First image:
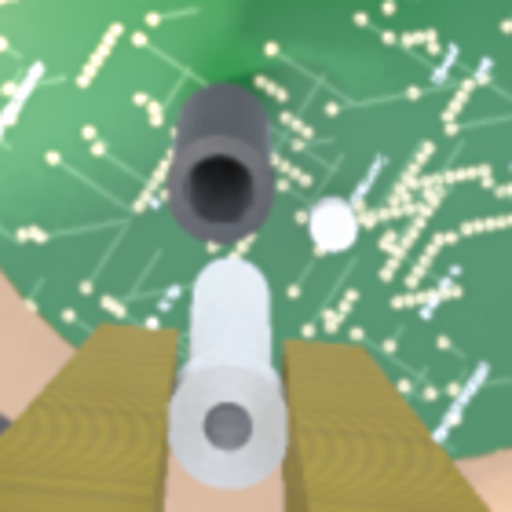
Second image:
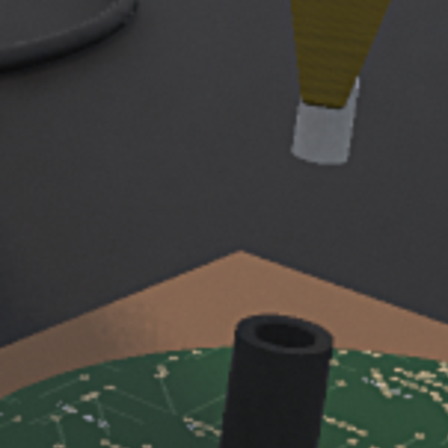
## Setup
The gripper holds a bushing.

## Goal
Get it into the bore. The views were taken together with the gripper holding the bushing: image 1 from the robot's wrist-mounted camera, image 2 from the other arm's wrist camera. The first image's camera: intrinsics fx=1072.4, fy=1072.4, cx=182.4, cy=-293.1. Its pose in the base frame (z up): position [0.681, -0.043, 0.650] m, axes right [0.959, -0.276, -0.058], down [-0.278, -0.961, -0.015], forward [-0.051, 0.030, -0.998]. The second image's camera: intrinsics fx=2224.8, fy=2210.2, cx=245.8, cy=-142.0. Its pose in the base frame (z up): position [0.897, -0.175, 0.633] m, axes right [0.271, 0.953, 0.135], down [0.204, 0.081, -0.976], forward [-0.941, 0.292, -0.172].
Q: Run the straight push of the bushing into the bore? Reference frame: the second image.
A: Not yet. Move the bushing 0.9 mm left and 1.4 mm away from the camera. Then slide it straight in.
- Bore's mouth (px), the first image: (220, 190)
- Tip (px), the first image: (231, 295)
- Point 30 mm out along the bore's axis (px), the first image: (211, 354)
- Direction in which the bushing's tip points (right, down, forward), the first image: [0.06, 0.01, 1.00]
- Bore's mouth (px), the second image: (285, 333)
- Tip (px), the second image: (319, 154)
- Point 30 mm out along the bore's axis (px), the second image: (321, 90)
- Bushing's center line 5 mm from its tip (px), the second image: (326, 113)
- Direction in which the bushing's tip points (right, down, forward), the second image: [-0.14, 0.98, 0.17]
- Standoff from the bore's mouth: 22.7 mm
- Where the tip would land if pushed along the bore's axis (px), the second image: (292, 339)
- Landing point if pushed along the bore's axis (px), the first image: (233, 182)
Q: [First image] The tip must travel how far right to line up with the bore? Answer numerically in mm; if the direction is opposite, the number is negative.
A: -1.5
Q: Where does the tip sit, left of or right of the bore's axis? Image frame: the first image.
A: Right
